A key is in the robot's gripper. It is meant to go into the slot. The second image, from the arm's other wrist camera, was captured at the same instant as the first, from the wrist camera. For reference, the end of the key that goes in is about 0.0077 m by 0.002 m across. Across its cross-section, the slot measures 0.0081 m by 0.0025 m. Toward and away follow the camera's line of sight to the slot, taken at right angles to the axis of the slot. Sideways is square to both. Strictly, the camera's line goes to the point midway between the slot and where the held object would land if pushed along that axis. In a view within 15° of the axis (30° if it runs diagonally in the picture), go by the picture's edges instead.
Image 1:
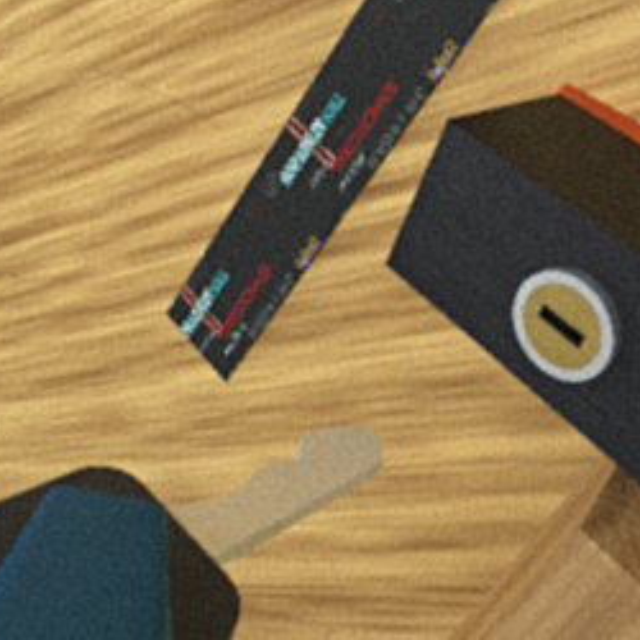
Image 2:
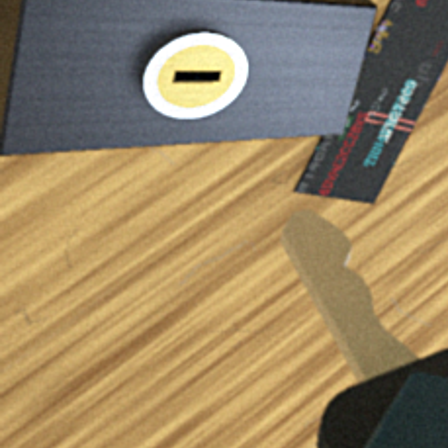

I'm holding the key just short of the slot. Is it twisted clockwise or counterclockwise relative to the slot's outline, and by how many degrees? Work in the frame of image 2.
Counterclockwise, 5.9 degrees.
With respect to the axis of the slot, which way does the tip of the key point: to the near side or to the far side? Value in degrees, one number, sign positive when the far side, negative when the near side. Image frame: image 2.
-3.9
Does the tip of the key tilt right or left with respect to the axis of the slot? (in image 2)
right
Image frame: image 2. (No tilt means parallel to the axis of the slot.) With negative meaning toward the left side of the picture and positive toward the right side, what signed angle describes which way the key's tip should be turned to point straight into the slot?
-3.6°
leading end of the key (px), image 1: (371, 439)
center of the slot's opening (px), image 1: (561, 326)
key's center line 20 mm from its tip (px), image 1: (257, 499)
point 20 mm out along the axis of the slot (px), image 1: (492, 367)
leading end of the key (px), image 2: (300, 216)
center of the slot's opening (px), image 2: (197, 76)
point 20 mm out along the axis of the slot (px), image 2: (235, 127)
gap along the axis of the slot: 47.1 mm
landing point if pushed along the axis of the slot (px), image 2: (197, 76)
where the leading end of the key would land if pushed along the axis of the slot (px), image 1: (561, 325)
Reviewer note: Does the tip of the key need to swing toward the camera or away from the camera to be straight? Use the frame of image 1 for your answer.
The tip needs to swing 5.0° toward the camera.
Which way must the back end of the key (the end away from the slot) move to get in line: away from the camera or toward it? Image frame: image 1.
Away from the camera
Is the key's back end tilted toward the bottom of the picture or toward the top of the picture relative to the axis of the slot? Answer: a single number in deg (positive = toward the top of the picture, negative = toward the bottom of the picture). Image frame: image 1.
1.9
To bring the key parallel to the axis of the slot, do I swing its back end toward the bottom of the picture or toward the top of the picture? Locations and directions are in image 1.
down
